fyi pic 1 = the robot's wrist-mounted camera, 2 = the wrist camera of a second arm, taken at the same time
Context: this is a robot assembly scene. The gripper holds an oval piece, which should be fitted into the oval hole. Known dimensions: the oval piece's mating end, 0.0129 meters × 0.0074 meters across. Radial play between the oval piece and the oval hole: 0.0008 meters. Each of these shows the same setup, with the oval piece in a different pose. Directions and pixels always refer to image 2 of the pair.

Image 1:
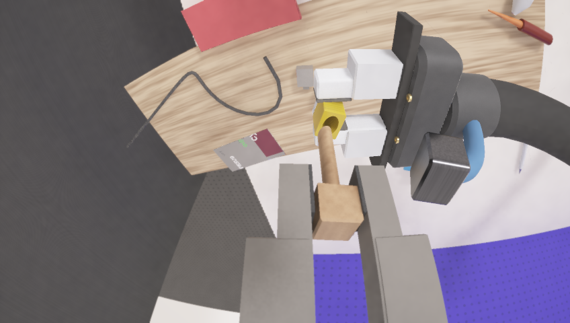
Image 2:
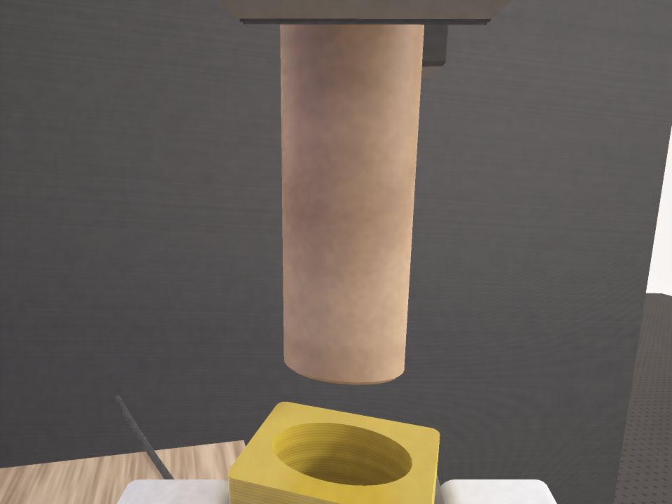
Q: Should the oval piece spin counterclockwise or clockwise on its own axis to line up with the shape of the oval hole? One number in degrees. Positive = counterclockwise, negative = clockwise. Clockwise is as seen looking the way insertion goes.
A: -5
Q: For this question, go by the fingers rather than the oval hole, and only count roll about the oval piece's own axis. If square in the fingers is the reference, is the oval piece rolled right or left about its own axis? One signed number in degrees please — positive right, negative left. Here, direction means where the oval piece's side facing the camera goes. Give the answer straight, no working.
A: -6
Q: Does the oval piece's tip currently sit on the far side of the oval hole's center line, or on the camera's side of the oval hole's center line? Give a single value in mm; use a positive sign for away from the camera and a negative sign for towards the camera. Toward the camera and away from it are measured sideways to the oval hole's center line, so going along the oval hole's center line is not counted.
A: 4
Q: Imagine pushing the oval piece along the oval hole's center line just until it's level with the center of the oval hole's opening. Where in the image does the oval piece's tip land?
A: (341, 426)
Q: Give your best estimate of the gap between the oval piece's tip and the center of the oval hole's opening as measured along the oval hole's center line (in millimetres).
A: 7 mm

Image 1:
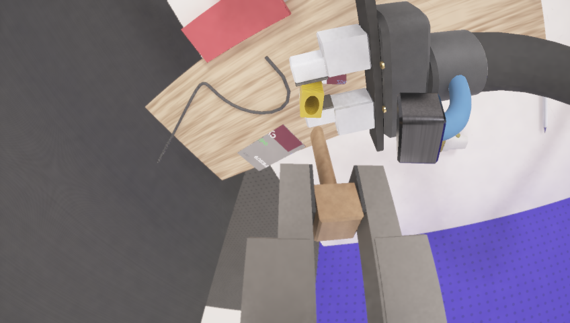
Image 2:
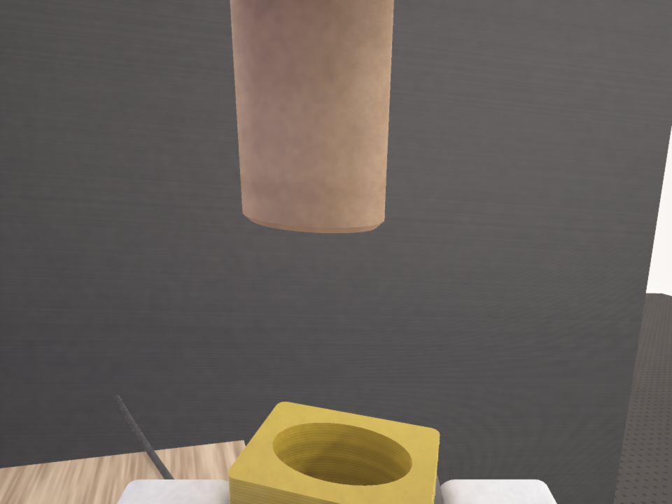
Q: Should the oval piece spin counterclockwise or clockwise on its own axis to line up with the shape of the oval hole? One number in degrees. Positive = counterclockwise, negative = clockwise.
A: 0
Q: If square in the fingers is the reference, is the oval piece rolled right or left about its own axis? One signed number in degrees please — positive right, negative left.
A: 0
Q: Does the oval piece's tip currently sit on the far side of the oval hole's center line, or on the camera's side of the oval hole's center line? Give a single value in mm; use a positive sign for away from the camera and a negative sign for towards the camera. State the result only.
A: -1
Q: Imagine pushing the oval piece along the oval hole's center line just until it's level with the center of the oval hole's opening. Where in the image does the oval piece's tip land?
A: (310, 454)
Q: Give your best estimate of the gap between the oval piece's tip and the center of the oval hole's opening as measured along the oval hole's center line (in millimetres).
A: 24 mm

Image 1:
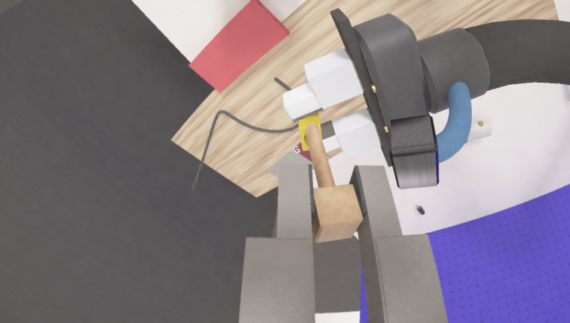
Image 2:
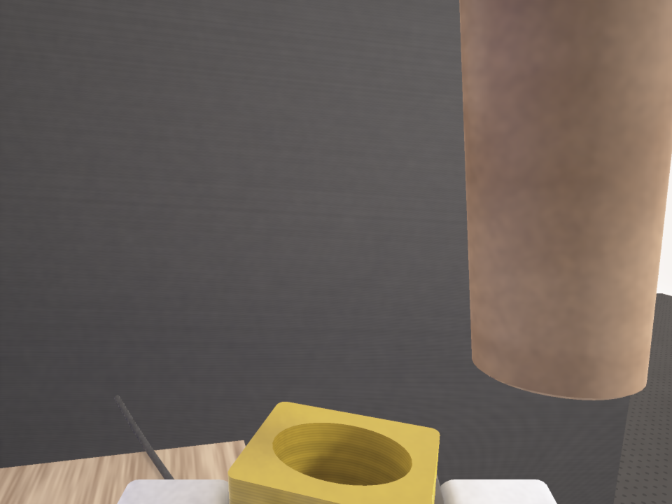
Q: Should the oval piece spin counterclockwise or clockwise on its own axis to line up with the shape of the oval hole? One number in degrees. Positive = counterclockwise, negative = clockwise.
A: 12
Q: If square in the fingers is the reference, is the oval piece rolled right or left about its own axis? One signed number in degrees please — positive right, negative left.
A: 0
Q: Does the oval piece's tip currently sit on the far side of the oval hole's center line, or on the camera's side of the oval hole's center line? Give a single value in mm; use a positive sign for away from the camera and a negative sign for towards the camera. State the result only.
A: -2
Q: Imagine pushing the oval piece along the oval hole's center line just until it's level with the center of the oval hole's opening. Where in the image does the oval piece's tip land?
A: (533, 502)
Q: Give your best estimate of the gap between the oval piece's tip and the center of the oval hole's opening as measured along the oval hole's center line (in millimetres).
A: 13 mm
